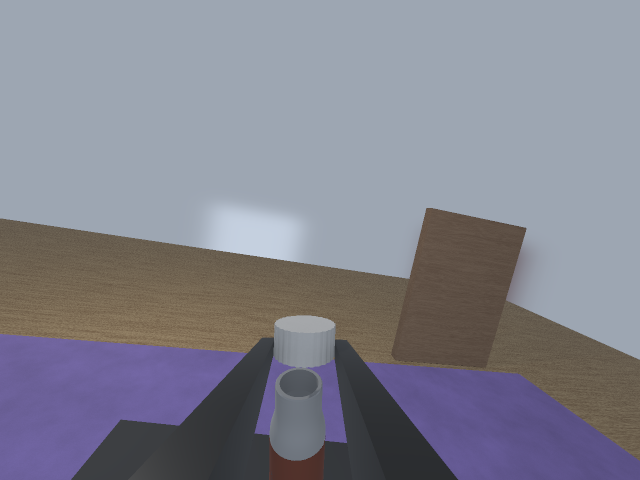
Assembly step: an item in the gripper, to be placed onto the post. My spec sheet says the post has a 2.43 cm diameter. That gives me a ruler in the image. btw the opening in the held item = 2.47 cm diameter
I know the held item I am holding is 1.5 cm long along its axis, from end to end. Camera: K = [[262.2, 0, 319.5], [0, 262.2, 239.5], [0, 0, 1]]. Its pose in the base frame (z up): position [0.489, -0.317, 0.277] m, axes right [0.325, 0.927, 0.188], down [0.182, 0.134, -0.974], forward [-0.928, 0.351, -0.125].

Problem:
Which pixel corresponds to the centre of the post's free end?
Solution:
(299, 382)
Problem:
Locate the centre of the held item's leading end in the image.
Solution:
(304, 353)
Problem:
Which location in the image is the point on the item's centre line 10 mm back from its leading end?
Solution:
(304, 333)
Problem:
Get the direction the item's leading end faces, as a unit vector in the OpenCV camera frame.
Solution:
[-0.04, 1.00, -0.03]
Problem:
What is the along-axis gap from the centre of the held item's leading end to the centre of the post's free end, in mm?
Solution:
16.5
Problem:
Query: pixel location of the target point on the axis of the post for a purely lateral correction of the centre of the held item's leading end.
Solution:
(300, 353)
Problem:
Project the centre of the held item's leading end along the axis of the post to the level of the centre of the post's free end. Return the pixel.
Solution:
(303, 382)
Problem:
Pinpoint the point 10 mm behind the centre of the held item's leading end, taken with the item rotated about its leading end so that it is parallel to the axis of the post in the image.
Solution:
(304, 335)
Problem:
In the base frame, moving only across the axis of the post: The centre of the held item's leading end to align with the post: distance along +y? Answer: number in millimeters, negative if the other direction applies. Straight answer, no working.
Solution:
-1.8
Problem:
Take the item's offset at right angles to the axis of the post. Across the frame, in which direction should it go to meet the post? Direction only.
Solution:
left
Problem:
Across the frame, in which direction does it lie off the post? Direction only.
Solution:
right
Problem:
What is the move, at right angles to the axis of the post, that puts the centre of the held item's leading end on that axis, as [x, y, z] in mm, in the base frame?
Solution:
[-0.9, -1.8, -0.3]
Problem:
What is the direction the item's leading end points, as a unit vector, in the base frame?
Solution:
[0.20, 0.08, -0.98]
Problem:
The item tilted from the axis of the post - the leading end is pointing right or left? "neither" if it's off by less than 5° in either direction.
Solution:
neither
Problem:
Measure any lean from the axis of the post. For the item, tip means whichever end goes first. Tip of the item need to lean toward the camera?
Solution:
No
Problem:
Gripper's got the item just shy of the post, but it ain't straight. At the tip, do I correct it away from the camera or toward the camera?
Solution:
Away
